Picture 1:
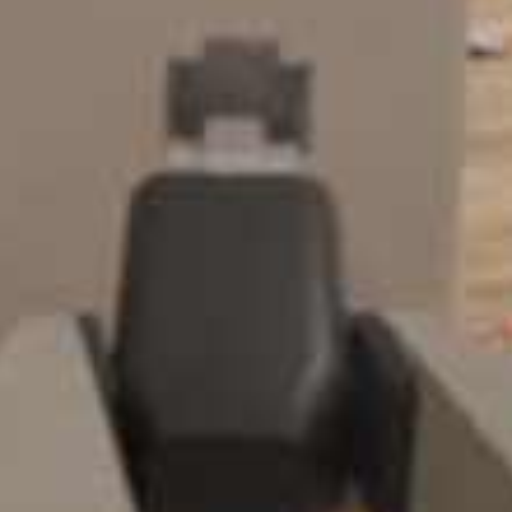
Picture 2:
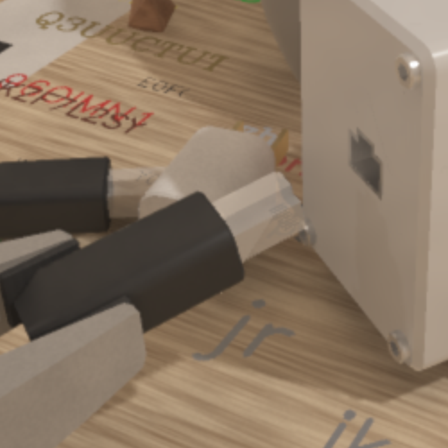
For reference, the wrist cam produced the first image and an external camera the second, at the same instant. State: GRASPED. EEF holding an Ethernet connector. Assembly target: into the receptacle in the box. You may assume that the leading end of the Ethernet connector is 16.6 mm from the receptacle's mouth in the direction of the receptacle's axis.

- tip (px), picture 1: [232, 175]
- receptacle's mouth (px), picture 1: [238, 107]
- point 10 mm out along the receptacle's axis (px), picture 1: [237, 127]
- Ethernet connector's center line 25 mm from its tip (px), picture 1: [231, 300]
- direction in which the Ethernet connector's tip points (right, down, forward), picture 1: [0.14, -0.35, 0.93]
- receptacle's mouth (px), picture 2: [365, 163]
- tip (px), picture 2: [291, 198]
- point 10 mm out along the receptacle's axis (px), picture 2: [321, 177]
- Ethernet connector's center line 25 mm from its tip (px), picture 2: [175, 258]
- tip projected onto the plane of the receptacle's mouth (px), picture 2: [364, 176]
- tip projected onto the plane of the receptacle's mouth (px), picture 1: [235, 138]

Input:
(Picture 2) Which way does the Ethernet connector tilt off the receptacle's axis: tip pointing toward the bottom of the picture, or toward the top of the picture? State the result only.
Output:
up

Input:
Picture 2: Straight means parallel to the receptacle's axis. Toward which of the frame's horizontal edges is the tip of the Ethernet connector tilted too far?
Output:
Toward the top edge

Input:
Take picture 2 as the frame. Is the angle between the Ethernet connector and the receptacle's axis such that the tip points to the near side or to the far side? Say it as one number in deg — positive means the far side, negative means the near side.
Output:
-6

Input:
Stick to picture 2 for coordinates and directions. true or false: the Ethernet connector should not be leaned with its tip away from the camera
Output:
false

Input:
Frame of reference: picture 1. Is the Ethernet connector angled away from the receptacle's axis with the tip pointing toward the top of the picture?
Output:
yes

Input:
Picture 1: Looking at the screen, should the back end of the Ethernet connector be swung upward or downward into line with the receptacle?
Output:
upward
